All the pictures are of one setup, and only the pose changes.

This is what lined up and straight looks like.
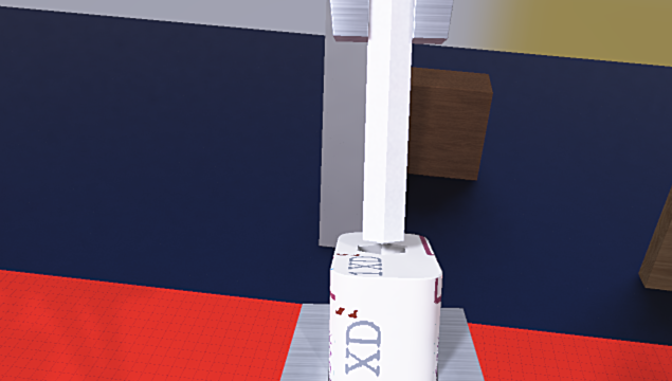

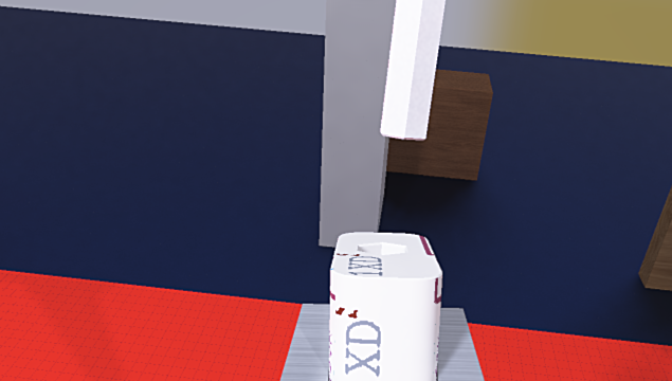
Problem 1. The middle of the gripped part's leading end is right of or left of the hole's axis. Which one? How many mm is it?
right, 2.8 mm
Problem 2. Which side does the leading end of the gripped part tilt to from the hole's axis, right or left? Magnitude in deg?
left, 5°
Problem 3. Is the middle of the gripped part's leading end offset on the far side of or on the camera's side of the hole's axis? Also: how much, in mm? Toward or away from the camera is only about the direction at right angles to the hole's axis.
camera's side, 6.1 mm
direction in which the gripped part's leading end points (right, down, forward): [-0.11, 0.96, 0.27]

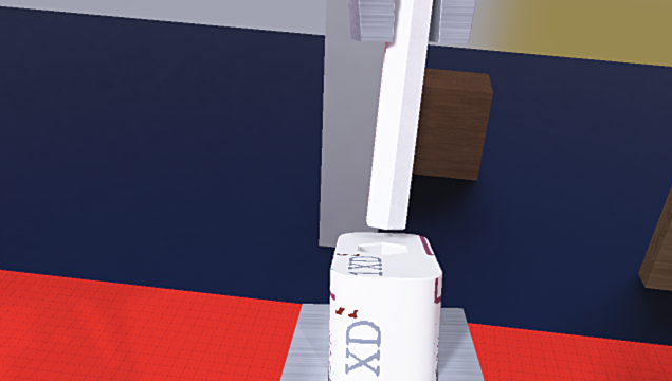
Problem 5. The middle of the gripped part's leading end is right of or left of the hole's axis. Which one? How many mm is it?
right, 0.4 mm
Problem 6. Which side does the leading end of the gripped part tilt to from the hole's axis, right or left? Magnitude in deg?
left, 4°
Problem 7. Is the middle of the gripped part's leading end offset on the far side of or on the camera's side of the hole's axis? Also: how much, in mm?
far side, 9.0 mm
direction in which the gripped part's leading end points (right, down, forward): [-0.10, 0.97, 0.22]

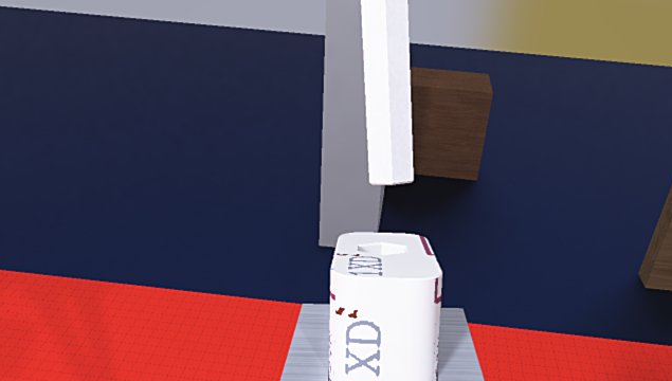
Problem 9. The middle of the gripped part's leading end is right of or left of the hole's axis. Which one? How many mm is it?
right, 1.1 mm
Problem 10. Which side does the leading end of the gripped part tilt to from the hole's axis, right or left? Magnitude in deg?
right, 4°
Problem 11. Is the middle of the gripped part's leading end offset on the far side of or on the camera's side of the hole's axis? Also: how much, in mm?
camera's side, 4.4 mm
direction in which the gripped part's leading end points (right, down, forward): [0.05, 0.98, 0.21]
